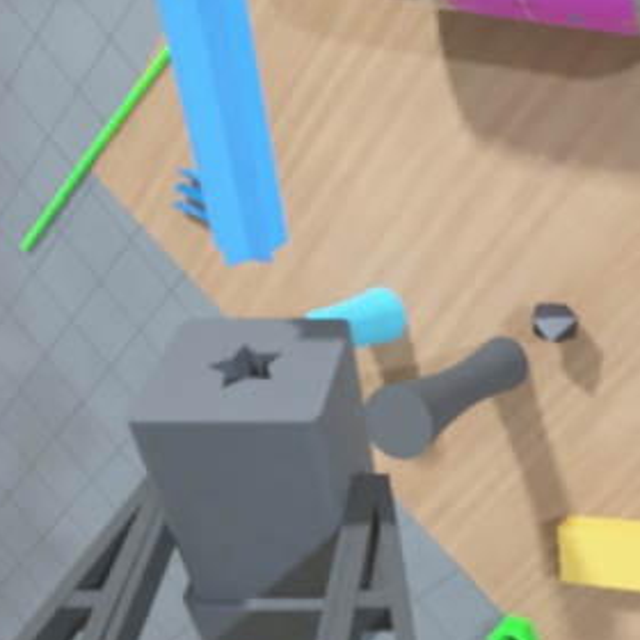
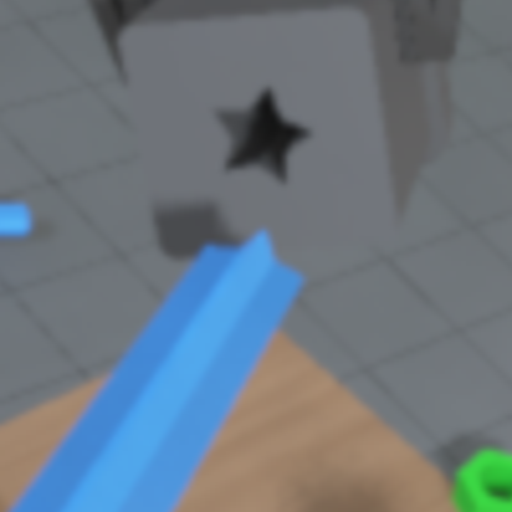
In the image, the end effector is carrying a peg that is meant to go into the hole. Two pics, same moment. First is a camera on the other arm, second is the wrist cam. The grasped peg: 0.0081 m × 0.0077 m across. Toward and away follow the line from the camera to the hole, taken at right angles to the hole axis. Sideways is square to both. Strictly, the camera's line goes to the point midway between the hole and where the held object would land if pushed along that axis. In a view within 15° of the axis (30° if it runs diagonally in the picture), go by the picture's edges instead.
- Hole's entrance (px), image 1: [245, 365]
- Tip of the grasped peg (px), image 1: [251, 251]
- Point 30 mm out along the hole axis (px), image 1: [172, 96]
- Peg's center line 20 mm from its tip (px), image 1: [214, 70]
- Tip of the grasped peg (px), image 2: [252, 275]
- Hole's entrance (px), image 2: [261, 137]
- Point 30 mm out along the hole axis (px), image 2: [183, 252]
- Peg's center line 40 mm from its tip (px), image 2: [113, 492]
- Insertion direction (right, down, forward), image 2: [-0.01, -0.42, 0.91]
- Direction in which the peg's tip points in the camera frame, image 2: [0.02, -0.42, 0.91]
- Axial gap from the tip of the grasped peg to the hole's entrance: 9.7 mm
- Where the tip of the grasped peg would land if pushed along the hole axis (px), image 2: [273, 237]
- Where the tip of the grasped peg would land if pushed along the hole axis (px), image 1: [269, 323]
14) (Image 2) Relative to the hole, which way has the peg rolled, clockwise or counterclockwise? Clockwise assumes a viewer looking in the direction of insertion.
Clockwise
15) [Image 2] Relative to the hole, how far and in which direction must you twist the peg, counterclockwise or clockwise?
Twist it 5° counterclockwise.
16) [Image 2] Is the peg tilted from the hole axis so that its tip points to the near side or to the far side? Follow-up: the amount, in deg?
Near side, 1°
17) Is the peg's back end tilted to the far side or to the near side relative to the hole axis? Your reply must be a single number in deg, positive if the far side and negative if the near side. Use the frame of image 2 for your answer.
1
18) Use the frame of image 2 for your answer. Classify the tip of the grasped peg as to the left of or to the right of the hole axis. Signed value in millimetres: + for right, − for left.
5.1
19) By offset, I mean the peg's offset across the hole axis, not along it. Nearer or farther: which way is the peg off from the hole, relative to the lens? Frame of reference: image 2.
Farther
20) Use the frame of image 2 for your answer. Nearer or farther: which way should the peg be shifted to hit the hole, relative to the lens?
Nearer
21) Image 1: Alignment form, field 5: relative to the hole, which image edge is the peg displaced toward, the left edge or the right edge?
Right edge
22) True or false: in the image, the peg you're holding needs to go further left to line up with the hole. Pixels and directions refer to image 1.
True
